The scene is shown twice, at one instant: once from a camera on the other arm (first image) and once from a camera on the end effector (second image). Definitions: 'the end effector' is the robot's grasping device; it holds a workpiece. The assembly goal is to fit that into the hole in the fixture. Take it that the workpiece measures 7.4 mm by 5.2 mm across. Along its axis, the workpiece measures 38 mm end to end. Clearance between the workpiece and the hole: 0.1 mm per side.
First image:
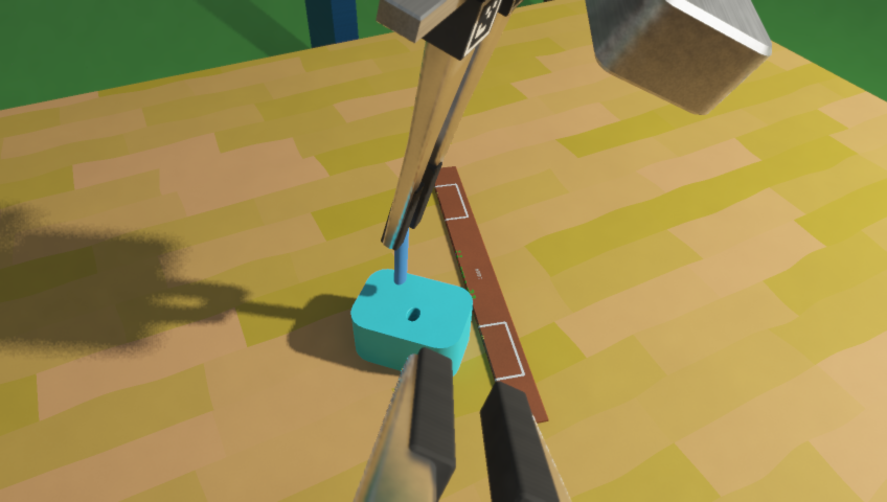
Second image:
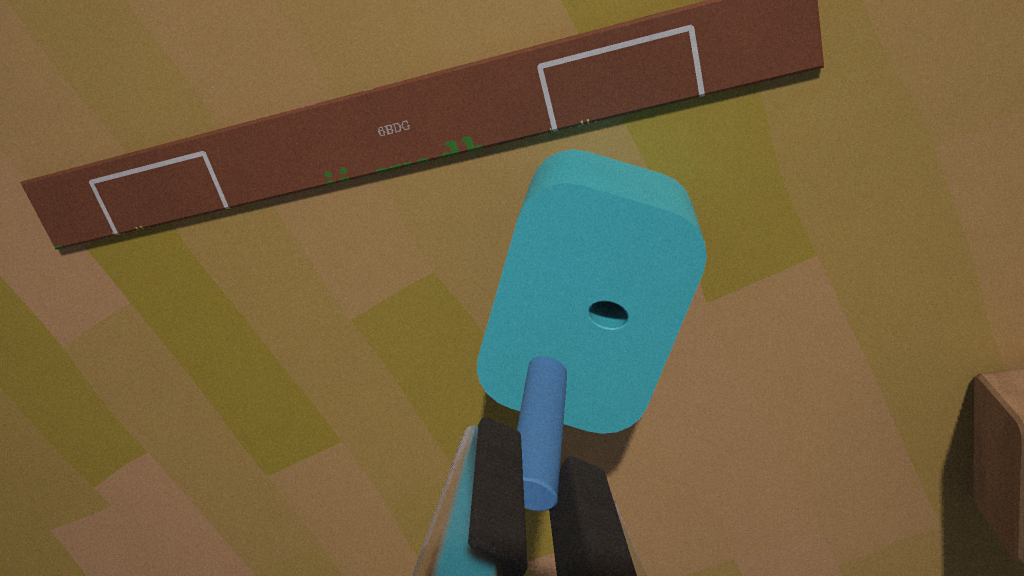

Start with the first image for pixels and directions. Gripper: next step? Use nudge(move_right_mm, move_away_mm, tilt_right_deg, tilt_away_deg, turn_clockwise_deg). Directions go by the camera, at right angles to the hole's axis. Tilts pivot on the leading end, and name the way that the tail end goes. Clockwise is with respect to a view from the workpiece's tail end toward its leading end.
nudge(5.3, -11.4, -3, 1, -4)
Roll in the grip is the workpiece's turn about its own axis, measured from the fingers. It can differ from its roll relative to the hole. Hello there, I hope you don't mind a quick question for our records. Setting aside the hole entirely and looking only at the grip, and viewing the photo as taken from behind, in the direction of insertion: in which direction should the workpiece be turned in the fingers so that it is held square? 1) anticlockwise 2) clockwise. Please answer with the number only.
2
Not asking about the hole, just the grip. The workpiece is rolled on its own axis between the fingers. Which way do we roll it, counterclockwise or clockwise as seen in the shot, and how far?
Clockwise, 6°
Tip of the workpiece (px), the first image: (400, 279)
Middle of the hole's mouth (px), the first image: (413, 314)
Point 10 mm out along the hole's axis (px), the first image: (413, 299)
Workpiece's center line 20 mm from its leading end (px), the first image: (401, 248)
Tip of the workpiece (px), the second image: (547, 368)
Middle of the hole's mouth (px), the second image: (608, 315)
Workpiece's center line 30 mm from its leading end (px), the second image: (535, 463)
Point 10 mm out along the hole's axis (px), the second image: (607, 339)
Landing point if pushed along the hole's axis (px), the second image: (552, 341)
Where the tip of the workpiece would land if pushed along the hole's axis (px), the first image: (401, 294)
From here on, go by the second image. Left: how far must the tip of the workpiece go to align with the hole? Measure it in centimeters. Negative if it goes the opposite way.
-1.04
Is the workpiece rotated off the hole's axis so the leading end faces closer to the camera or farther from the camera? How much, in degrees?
Farther, 3 deg
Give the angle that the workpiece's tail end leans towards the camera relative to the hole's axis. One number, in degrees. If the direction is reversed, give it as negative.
+3
